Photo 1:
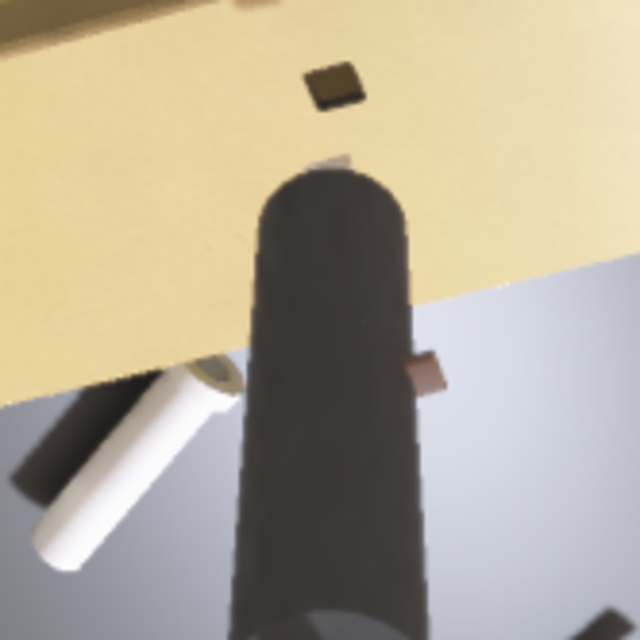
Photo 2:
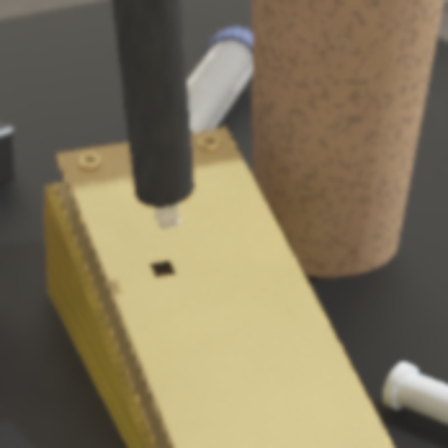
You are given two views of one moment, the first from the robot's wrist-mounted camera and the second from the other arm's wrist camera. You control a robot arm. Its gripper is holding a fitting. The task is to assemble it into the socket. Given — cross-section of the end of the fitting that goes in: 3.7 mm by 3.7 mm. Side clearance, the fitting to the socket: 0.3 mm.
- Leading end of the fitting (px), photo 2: x=167, y=223
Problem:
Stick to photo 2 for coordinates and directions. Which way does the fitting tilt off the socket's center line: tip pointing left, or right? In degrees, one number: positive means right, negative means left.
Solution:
9
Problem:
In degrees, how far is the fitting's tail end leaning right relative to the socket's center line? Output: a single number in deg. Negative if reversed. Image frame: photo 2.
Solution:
-9
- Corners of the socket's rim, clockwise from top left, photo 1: x=300, y=73, x=351, y=59, x=369, y=100, x=318, y=113
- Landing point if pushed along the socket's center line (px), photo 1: x=334, y=86
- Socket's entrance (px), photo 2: x=162, y=268
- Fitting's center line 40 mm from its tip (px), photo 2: x=148, y=21
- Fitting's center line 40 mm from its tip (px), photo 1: x=330, y=551
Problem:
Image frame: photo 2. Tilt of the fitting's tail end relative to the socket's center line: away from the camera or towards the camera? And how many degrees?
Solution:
0 degrees
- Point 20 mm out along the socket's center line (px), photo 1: x=331, y=262
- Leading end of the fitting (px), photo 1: x=332, y=176
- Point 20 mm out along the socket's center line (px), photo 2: x=172, y=182
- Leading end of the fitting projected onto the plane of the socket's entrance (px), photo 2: x=162, y=268
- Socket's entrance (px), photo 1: x=334, y=87
